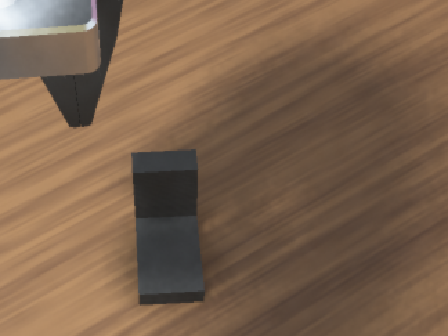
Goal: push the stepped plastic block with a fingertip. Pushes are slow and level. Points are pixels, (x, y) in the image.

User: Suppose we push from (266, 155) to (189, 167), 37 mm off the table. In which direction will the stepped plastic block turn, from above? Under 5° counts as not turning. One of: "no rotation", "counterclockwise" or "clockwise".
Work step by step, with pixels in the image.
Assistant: In the image, it goes mostly left.
The center of mass is at (166, 219). Projected to the push's height, it's at (166, 198).
The push's line passes above the center of mass.
Pushing left, above the center of mass, turns it counterclockwise.
Answer: counterclockwise
